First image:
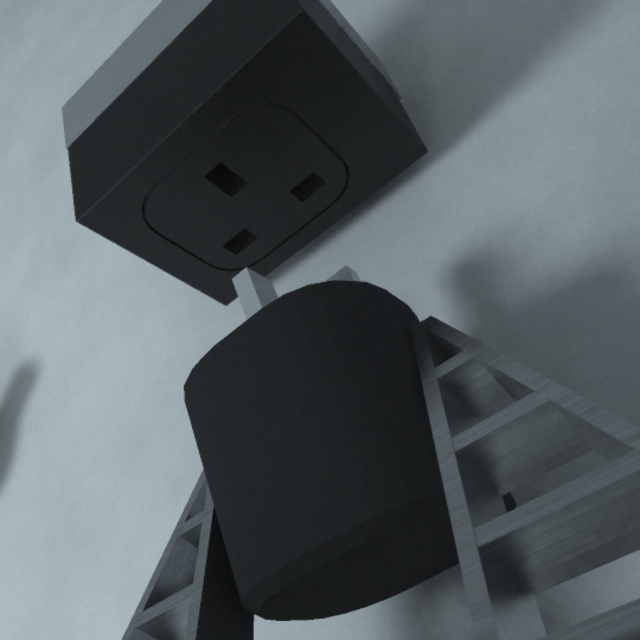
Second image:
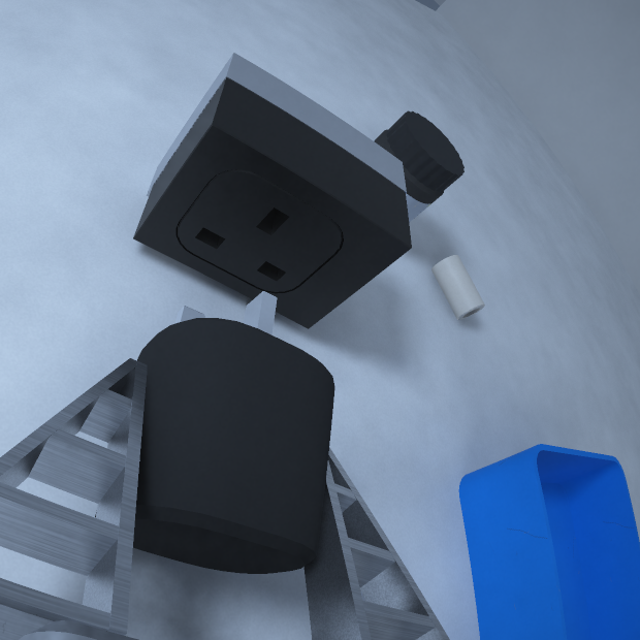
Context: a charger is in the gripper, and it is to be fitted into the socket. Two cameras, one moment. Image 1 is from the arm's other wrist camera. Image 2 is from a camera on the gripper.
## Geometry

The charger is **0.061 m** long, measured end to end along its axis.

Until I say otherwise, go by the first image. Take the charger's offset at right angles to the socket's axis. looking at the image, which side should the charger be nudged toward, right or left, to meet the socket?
right
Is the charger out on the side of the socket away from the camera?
No
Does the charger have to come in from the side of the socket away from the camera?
No
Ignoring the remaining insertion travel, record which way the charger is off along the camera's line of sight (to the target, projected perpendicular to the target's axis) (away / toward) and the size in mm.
Toward, 0.7 mm
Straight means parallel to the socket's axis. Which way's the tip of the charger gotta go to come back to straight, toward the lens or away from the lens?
Away
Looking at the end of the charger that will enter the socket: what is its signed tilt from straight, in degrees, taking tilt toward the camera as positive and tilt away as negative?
3°
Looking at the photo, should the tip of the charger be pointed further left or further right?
It should be pointed further right.
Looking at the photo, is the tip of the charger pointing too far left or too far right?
It's pointing too far left.
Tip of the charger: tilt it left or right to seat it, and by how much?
Right by 3°
